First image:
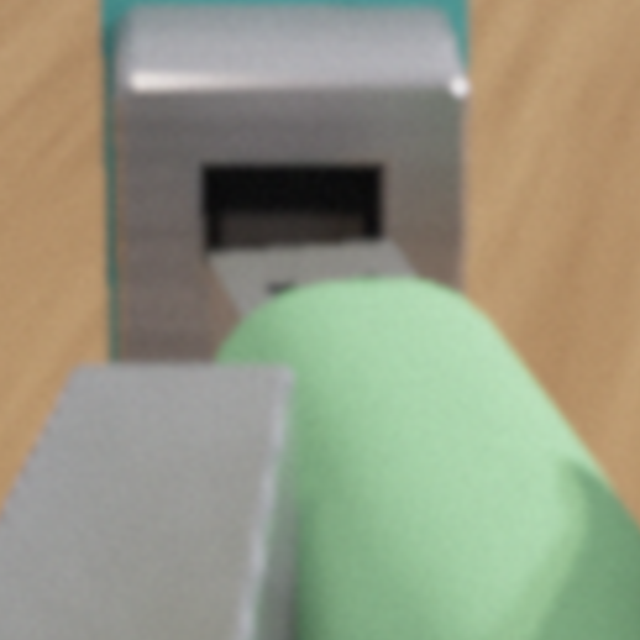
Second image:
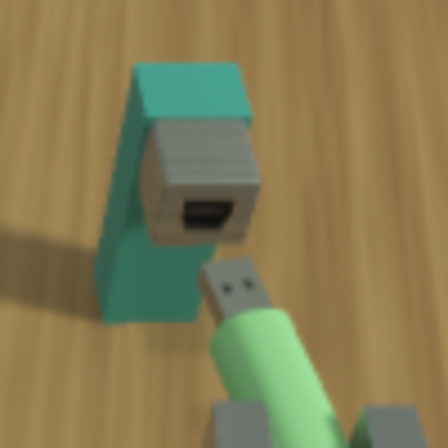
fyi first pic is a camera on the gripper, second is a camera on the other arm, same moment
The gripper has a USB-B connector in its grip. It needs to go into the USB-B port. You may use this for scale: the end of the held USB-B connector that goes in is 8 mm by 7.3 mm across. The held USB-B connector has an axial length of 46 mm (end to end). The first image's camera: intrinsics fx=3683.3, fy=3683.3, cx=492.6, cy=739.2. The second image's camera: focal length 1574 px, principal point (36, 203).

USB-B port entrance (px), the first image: (293, 244)
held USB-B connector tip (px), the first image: (301, 328)
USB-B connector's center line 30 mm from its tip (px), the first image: (456, 587)
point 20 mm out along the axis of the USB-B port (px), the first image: (306, 384)
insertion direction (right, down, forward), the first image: [-0.08, -0.41, 0.91]
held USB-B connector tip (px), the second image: (221, 274)
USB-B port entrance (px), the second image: (206, 214)
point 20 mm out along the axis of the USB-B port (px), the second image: (229, 309)
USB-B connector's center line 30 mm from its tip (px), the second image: (291, 428)
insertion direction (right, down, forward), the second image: [-0.11, -0.73, 0.68]
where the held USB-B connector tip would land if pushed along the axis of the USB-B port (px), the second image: (206, 214)
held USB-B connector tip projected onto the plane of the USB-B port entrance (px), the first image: (293, 242)

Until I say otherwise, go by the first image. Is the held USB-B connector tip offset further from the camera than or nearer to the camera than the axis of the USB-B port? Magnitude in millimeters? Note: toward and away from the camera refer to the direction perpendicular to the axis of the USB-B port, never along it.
nearer, 0.1 mm

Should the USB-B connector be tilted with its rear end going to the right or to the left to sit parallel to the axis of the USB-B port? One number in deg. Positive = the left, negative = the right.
9.0
